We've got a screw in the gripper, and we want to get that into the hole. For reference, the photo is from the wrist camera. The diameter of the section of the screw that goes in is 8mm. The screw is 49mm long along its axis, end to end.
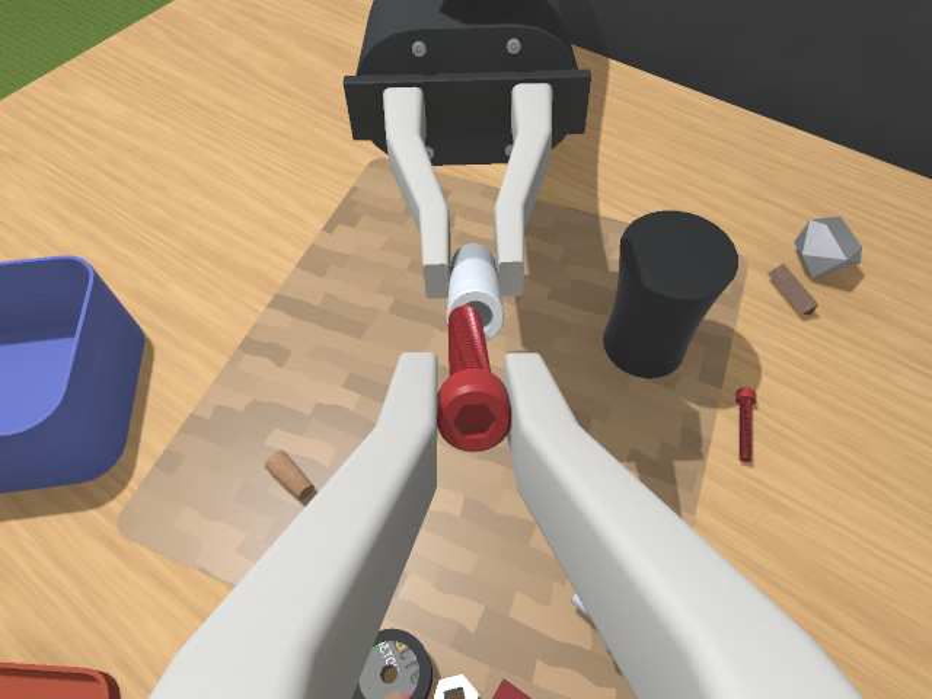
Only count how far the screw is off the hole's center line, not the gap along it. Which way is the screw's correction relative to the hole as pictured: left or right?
Right
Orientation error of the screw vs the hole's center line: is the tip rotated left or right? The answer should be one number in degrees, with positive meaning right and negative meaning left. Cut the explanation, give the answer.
-2.0
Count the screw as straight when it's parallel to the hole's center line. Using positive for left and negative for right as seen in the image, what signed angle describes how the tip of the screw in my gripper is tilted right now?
2.0°
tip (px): [464, 320]
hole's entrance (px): [475, 317]
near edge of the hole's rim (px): [475, 300]
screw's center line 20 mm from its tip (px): [468, 353]
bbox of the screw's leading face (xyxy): [448, 304, 481, 335]
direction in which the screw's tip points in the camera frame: [-0.05, -0.37, 0.93]
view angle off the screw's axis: 19.6°
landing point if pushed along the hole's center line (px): [464, 317]
